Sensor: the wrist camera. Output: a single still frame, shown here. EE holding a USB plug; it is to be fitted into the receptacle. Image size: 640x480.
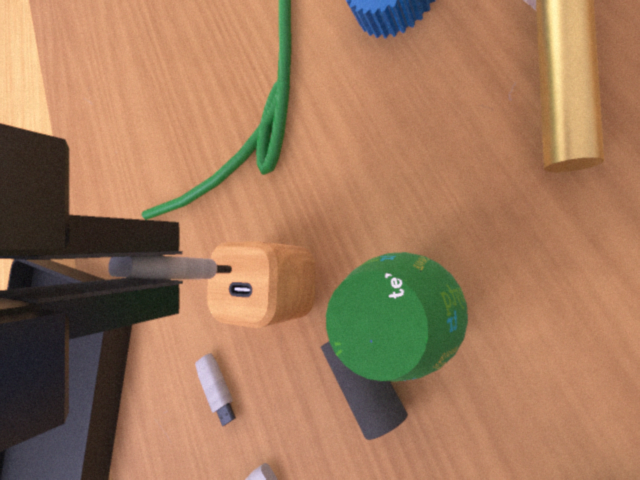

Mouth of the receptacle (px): (240, 289)
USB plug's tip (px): (222, 269)
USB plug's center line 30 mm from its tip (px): (120, 266)
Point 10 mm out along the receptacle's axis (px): (217, 291)
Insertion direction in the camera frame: [0.49, 0.08, 0.87]
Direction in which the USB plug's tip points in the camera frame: [0.49, 0.10, 0.87]
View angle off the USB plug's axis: 46°
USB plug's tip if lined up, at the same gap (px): (212, 291)
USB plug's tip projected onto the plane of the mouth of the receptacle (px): (249, 269)
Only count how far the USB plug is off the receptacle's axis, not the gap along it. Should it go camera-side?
No.
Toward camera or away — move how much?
4 mm away from the camera.
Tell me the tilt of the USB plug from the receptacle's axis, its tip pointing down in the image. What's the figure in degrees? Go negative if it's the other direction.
+1
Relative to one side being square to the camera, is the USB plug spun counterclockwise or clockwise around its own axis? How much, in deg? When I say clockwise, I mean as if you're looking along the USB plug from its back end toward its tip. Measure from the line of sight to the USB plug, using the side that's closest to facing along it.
Clockwise, 1°
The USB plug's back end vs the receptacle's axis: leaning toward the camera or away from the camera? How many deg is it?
0°
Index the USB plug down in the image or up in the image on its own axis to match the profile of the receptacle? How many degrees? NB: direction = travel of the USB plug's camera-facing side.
0°
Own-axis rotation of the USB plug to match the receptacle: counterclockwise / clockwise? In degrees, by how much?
0°
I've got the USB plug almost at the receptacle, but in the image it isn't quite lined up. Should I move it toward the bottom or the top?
bottom
